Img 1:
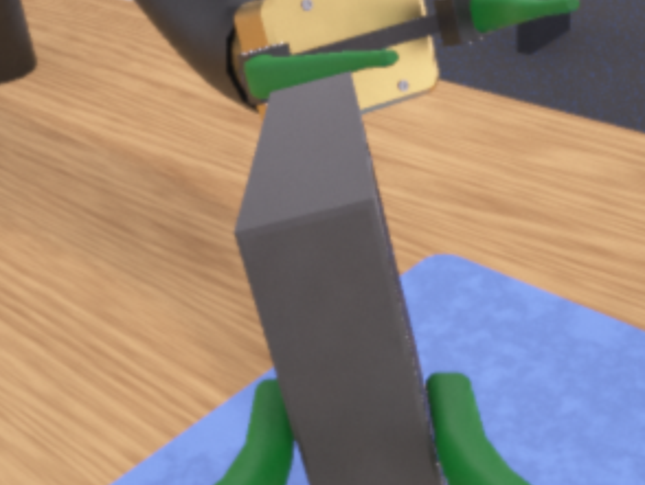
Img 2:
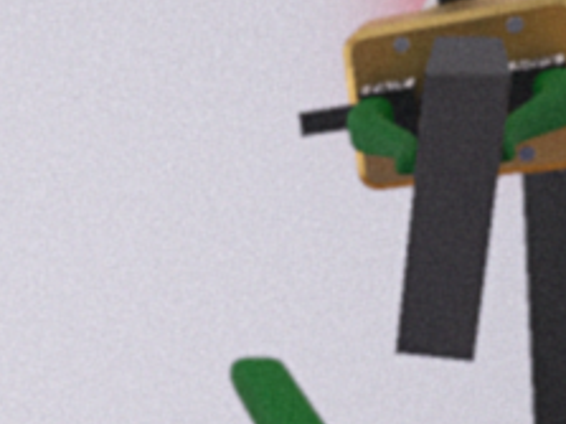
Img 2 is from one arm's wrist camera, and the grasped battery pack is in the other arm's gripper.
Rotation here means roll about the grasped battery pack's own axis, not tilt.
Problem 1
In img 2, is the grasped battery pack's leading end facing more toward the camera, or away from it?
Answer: toward
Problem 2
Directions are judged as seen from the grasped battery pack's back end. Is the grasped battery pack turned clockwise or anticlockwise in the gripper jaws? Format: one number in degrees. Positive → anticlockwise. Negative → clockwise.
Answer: +11
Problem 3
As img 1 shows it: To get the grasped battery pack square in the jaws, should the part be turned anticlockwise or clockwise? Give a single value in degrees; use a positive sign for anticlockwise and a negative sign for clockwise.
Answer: -11
